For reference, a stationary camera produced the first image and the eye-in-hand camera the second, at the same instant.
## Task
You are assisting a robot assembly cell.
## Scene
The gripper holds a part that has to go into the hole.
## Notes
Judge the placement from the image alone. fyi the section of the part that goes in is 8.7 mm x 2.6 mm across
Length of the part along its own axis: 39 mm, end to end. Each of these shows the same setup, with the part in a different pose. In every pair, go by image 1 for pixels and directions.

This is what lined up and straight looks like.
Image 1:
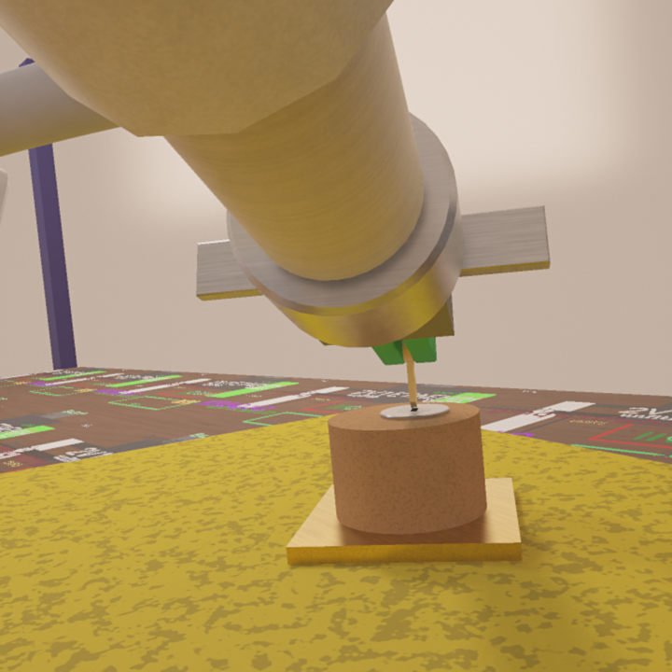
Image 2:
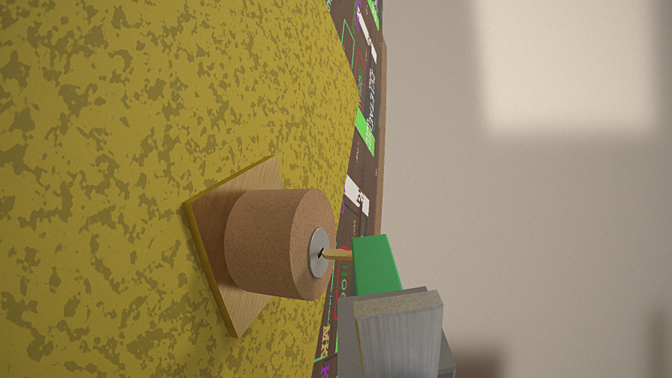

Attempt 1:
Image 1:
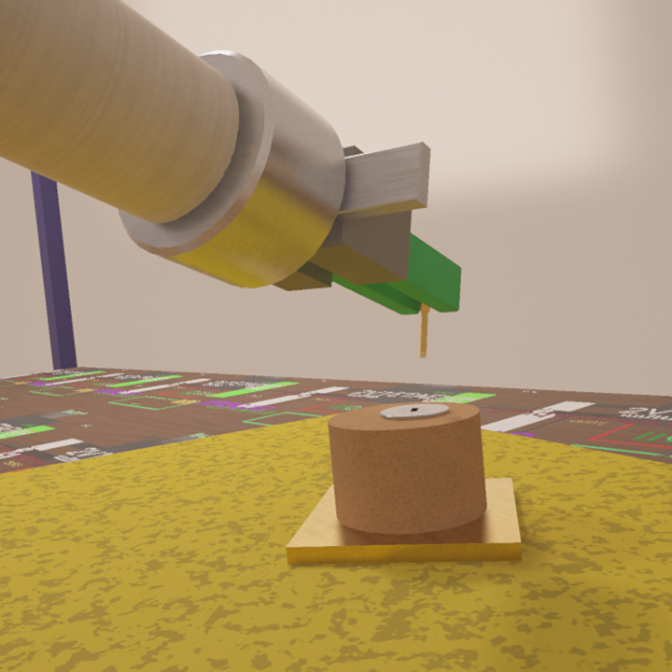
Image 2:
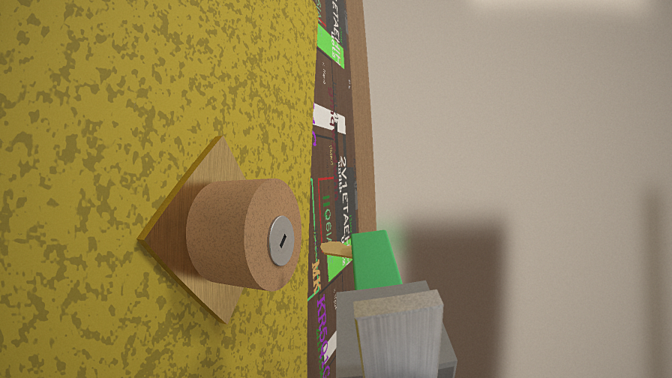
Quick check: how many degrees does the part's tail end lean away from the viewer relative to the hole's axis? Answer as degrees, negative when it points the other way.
-3

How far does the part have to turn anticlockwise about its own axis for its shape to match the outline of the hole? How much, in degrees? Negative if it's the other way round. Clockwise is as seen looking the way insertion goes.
-8

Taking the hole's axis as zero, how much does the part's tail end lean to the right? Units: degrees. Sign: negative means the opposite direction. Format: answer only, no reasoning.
+7

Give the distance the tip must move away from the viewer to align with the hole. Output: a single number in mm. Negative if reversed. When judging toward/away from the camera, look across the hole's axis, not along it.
-1.1

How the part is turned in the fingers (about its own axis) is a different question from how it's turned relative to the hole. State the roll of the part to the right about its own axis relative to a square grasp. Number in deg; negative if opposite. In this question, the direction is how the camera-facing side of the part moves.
+30

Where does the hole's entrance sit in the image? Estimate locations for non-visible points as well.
[414, 409]

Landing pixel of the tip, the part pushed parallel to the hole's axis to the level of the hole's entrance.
[427, 408]

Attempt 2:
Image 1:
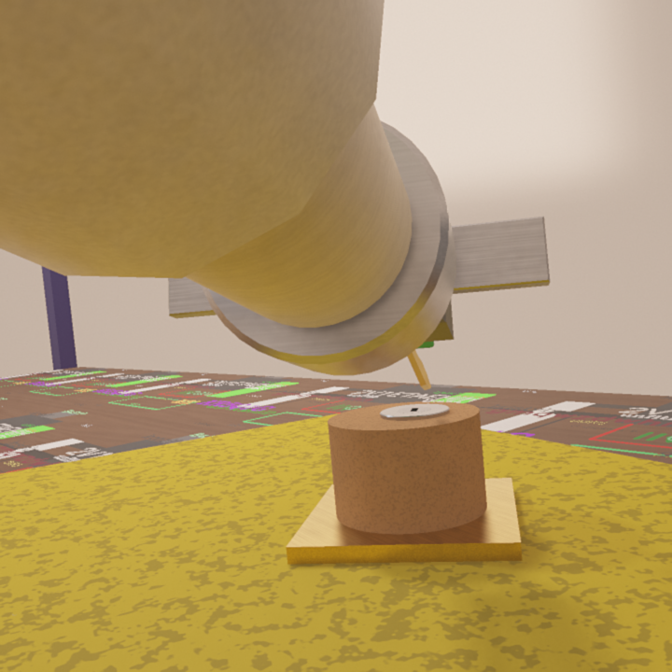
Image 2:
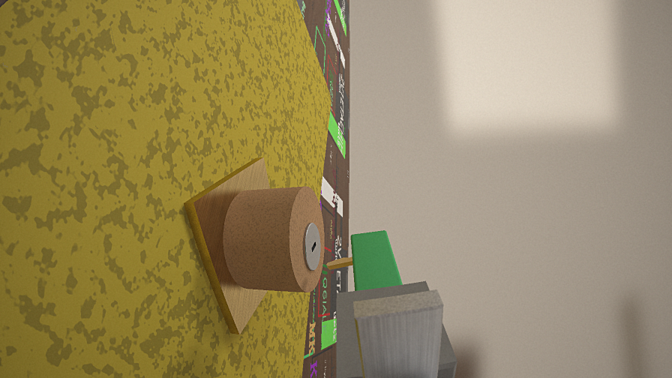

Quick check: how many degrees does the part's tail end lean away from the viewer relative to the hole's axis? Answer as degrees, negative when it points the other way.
-8

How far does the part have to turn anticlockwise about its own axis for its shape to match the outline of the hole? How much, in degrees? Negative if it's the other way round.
+7

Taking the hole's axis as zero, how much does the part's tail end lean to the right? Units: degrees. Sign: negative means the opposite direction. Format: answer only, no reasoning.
-19

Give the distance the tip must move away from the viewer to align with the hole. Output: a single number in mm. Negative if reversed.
+10.5

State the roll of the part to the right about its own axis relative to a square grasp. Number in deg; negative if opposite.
-5

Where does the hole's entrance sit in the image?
[414, 409]

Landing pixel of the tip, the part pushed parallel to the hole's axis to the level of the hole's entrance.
[430, 412]
